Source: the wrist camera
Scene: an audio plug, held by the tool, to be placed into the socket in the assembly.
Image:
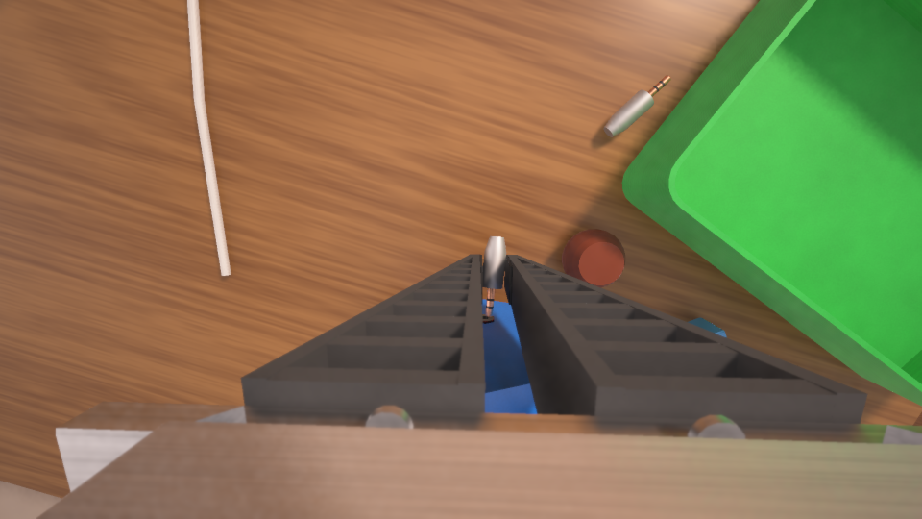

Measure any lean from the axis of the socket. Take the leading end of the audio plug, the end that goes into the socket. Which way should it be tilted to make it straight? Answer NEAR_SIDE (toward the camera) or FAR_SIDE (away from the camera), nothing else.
FAR_SIDE

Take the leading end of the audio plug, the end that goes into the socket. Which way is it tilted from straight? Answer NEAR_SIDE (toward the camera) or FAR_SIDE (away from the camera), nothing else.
NEAR_SIDE

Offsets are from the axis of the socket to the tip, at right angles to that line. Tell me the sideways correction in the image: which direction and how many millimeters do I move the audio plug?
Left, 1.8 mm

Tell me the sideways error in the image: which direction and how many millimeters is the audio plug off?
Right, 1.8 mm

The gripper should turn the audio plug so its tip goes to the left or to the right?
So the tip goes to the right.

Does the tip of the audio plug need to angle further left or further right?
Further right

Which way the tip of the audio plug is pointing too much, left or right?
It points too much to the left.
